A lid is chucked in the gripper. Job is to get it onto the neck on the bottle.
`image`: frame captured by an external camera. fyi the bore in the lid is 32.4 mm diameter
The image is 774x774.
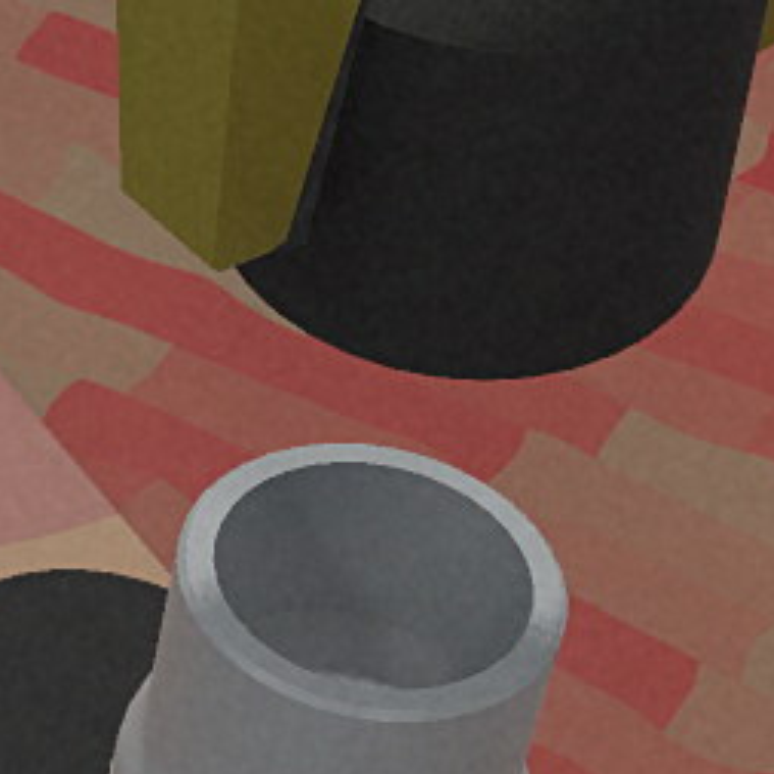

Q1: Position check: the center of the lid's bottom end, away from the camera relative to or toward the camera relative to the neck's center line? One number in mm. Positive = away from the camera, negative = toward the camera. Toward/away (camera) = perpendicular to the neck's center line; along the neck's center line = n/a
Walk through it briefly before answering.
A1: Leading end at [463, 198], neck at [373, 573]
Gap along the axis ≈ 35.7 mm
Pushed straight on, it lands at [373, 562]
Its miss has a component of 10.7 px away from the camera
Scale that way ≈ 8.88 px/mm
Offset = 10.7 / 8.88 = 1.2 mm
Final answer: 1.2

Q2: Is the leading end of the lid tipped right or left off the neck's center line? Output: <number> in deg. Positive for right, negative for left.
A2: 4

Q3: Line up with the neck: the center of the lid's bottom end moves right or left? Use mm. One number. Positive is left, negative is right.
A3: -0.2

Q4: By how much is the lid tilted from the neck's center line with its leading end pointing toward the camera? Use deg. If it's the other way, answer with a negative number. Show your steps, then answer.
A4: Leading end at [463, 198]
10 mm back along its center line: [478, 90]
If it were straight, that would be at [491, 84]
The difference has a component of 7.9 px toward the camera
At about 8.87 px/mm, that's 7.9 / 8.87 = 0.9 mm
Its top leans asin(0.9 / 10) = 5° that way, so its leading end points away from the camera
Final answer: -5
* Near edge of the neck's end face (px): [342, 702]
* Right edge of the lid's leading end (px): [717, 242]
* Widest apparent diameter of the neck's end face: 379 px
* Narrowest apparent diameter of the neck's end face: 258 px
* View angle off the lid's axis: 47 degrees
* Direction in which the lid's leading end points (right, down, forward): [-0.02, 0.58, 0.82]
